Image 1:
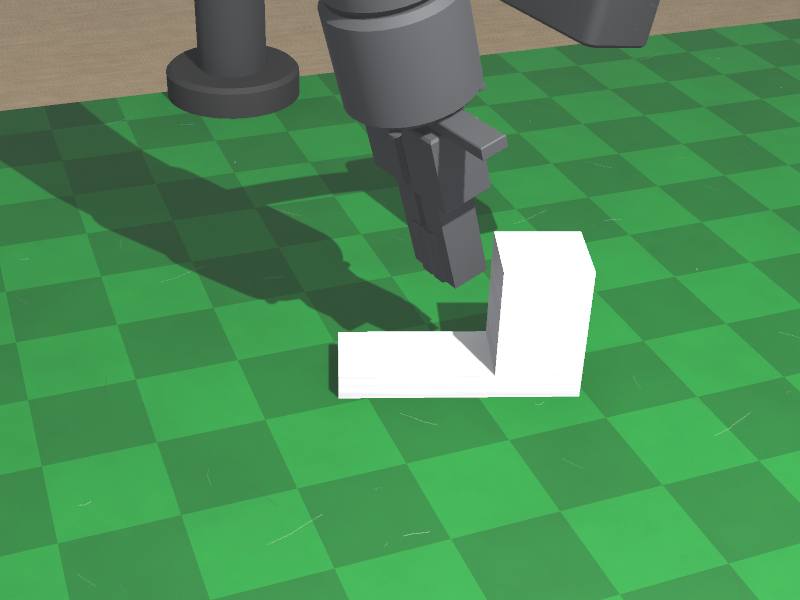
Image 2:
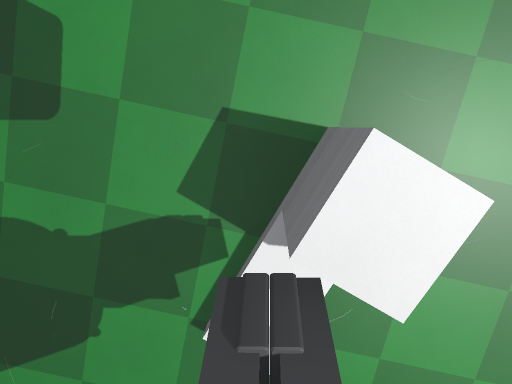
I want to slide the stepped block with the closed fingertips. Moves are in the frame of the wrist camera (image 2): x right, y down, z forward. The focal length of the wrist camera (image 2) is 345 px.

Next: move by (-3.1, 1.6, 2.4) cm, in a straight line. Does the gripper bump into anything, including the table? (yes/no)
no

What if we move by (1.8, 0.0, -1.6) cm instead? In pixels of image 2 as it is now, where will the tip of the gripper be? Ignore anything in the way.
(340, 316)

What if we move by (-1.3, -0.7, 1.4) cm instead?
(230, 267)

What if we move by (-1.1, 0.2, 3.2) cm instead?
(239, 278)
